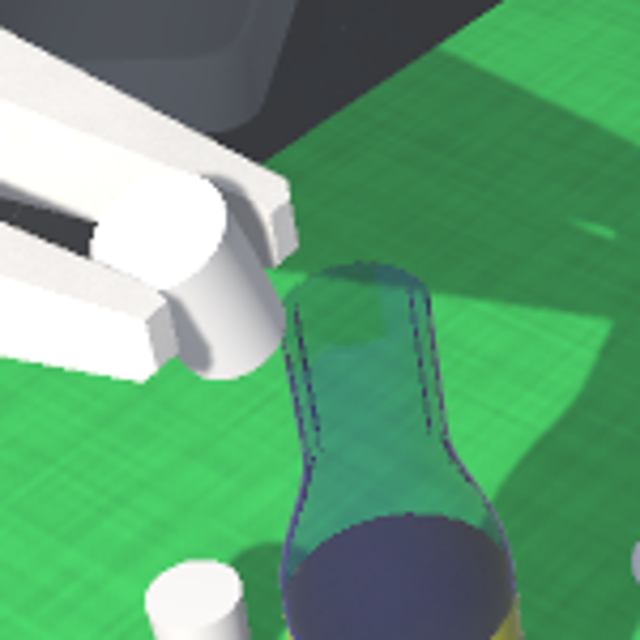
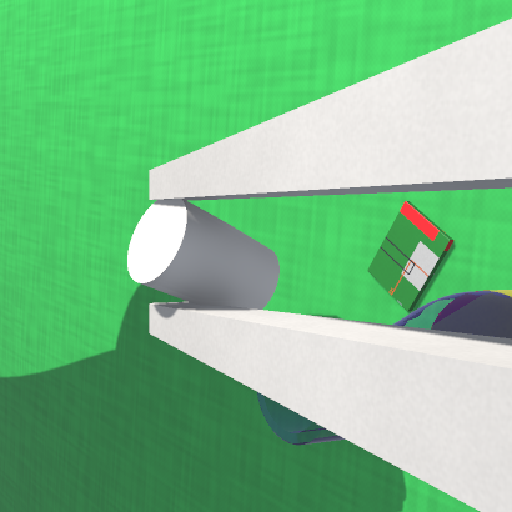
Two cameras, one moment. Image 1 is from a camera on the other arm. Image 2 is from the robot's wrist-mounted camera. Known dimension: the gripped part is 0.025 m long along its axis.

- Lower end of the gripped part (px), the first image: [232, 331]
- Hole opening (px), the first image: [353, 307]
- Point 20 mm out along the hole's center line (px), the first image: [336, 199]
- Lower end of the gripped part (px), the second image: [251, 282]
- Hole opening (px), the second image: [289, 390]
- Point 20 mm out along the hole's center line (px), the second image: [212, 397]
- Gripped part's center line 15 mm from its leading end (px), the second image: [196, 257]
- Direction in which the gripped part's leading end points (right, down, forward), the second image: [0.84, 0.37, 0.39]
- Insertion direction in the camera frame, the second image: [0.91, 0.00, 0.42]
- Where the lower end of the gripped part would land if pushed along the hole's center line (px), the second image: [295, 281]
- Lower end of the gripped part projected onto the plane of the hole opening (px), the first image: [245, 393]

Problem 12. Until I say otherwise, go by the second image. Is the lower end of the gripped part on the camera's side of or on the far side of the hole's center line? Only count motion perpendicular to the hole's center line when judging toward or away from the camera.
Camera's side

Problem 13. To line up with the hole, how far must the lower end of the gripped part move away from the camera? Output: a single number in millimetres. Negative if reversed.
5.6

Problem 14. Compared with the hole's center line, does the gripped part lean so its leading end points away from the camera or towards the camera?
Away

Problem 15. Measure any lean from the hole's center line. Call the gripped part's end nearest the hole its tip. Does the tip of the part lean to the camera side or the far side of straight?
It leans to the far side, by 3.7°.

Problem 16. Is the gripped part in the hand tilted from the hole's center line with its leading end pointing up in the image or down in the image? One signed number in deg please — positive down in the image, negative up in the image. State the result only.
21.6

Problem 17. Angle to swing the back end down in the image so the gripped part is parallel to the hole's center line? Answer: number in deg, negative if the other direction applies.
21.6
